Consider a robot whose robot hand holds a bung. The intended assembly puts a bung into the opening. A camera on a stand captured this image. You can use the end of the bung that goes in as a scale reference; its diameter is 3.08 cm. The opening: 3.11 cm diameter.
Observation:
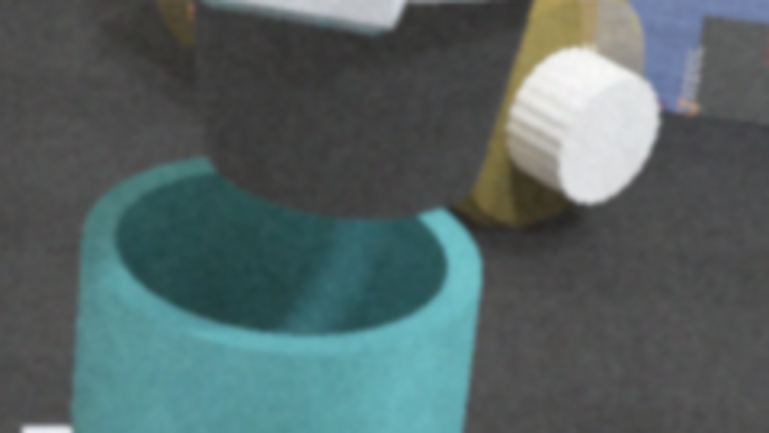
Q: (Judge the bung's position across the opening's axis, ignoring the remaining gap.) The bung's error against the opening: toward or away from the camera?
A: Toward
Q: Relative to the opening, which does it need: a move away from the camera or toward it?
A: away
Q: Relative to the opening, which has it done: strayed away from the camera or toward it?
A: toward
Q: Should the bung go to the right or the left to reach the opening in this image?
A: The left
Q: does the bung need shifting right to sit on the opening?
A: no
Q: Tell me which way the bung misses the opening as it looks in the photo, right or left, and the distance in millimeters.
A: Right, 5 millimeters
